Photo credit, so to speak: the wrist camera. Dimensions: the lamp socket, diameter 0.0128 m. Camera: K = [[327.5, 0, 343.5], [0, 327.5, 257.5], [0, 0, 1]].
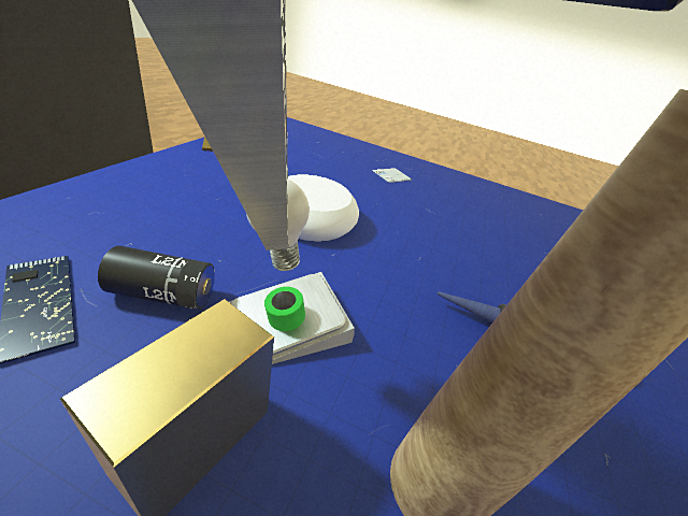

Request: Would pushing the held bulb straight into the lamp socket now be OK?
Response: Not yet. Tilt the held bulb's rear end 3.5° closer to the camera, pivoting on its leading end. Shift the held bulb 4 mm left and 10 mm farther from the camera. Then push it straight in.
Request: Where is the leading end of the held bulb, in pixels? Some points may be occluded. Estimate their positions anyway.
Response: [286, 262]
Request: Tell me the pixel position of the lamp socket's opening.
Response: [283, 300]
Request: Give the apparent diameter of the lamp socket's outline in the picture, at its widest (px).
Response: 25
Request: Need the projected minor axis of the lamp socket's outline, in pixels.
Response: 18
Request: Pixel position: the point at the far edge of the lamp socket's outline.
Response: [282, 291]
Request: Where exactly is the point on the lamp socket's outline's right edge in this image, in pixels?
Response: [295, 297]
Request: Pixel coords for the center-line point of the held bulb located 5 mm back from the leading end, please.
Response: [284, 253]
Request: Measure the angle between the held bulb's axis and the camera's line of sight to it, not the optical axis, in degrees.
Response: 51.4
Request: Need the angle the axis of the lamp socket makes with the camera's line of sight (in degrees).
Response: 41.7
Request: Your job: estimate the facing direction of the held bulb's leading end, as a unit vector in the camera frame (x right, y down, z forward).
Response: [0.01, 0.78, 0.62]
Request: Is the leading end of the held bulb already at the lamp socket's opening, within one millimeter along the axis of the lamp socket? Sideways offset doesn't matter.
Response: no
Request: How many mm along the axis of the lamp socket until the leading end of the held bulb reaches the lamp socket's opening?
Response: 35 mm
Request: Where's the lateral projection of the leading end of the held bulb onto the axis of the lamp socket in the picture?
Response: [273, 249]
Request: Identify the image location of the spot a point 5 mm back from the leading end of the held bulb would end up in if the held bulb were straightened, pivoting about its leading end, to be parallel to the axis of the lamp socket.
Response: [284, 254]
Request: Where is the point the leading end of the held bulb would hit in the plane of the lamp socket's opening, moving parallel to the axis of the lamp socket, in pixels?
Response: [294, 313]
